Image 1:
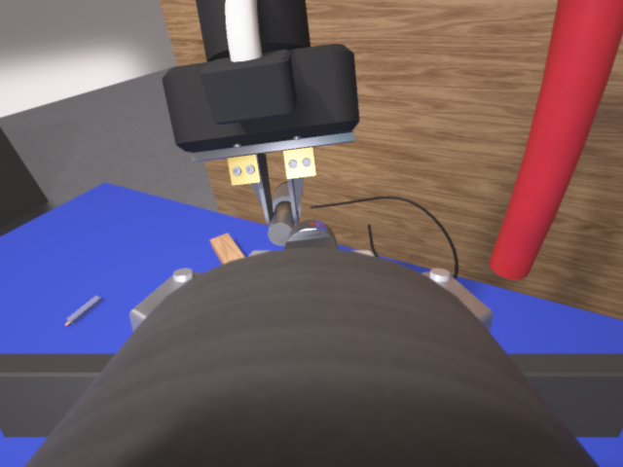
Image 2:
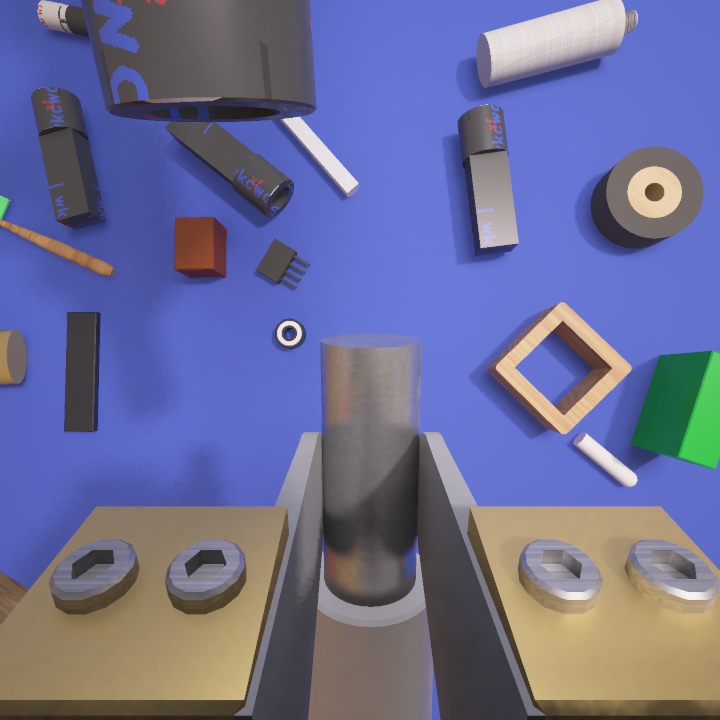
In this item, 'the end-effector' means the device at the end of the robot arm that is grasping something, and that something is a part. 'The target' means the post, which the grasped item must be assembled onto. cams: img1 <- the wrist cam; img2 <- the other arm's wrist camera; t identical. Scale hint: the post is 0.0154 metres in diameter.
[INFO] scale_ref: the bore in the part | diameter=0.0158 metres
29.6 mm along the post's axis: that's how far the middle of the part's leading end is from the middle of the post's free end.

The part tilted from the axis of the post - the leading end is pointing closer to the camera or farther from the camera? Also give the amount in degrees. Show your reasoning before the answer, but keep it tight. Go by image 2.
Leading end at [217, 113]
10 mm back along its center line: [203, 16]
If it were straight, that would be at [212, 24]
The difference has a component of 11.0 px closer to the camera
At about 4.96 px/mm, that's 11.0 / 4.96 = 2.2 mm
Its tail end leans asin(2.2 / 10) = 13° that way, so its leading end points farther from the camera
Final answer: 13 degrees farther
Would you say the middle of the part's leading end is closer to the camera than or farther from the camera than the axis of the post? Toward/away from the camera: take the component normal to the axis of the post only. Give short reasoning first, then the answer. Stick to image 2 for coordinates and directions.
Image 2: leading end at [217, 113], post at [370, 339]
Image 1: leading end at [311, 243], post at [280, 234]
Let g be the gap along the axis, d the offset away from image 2's camera, and s the offset to the right in image 2
s ≈ -20.2 mm
In image 2 it looks 28.4 mm out along the axis: 0.99 g + 0.14 d + 0.02 s = 28.4
In image 1 it looks 1.4 mm out along the axis: 0.43 g + 0.8 d + 0.41 s = 1.4
Solving: g = 29.6 mm, d = -3.8 mm
Final answer: closer
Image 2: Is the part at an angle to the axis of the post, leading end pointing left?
no
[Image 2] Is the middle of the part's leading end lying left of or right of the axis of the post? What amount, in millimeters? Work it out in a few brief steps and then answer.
Leading end at [217, 113], post at [370, 339]
Gap along the axis ≈ 29.6 mm
Pushed straight on, it lands at [229, 346]
Its miss has a component of 140.8 px left
Scale that way ≈ 6.96 px/mm
Offset = 140.8 / 6.96 = 20.2 mm
Final answer: 20.2 mm left
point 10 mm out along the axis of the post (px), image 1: [279, 242]
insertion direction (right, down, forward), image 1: [0.00, -0.42, 0.91]
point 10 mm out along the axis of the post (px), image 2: [371, 272]
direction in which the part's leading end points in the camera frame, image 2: [0.03, 0.91, 0.40]
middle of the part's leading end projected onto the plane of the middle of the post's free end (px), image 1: [311, 221]
